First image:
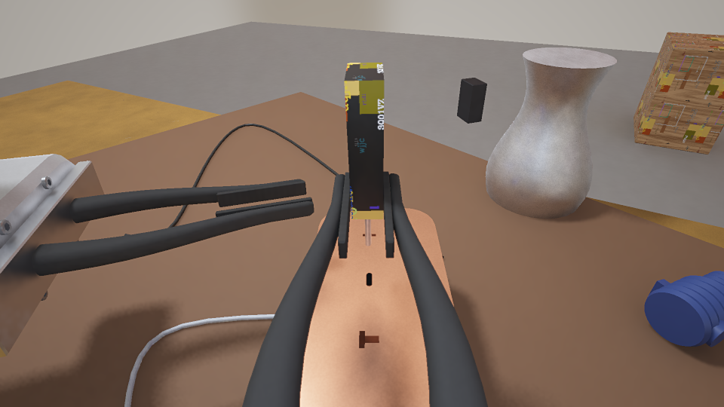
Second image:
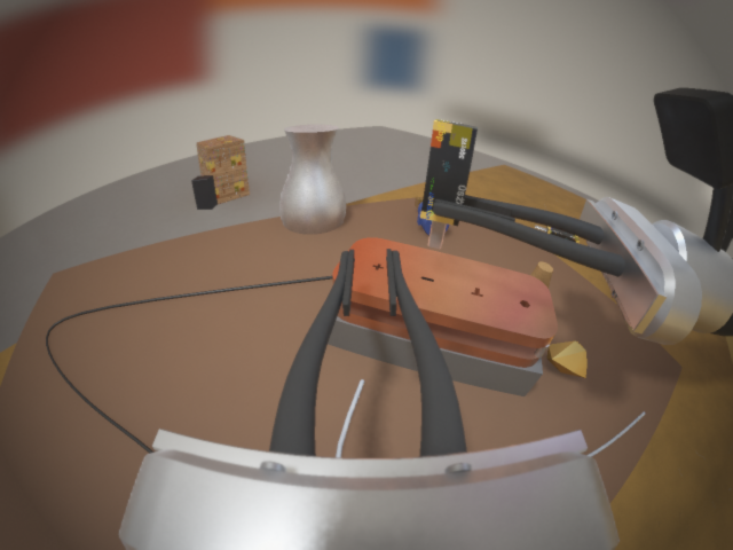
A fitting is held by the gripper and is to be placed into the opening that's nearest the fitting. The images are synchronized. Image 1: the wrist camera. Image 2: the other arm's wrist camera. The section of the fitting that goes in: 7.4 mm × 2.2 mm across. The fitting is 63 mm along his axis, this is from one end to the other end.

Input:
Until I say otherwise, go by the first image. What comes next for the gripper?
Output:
It's lined up and straight, so guide it straight in.

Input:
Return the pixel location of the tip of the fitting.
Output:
[368, 240]

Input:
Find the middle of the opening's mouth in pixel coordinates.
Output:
[369, 279]

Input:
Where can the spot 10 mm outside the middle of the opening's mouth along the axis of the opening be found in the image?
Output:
[368, 261]

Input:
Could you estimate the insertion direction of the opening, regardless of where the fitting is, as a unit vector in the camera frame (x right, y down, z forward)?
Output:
[0.03, 0.82, 0.57]

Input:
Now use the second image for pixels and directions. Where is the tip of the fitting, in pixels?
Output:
[434, 246]

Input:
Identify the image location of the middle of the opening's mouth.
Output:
[427, 279]

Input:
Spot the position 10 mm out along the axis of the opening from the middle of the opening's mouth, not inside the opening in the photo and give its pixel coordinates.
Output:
[430, 264]

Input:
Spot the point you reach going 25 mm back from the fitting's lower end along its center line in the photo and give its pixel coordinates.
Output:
[443, 202]

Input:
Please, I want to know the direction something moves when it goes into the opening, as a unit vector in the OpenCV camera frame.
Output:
[-0.05, 0.80, 0.60]

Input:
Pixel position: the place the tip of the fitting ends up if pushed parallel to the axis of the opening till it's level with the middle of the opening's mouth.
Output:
[427, 279]

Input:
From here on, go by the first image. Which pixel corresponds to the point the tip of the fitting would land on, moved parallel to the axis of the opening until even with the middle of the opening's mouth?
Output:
[369, 279]

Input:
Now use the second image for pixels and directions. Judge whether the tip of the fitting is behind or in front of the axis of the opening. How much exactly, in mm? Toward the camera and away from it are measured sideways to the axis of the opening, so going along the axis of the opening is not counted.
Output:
0 mm
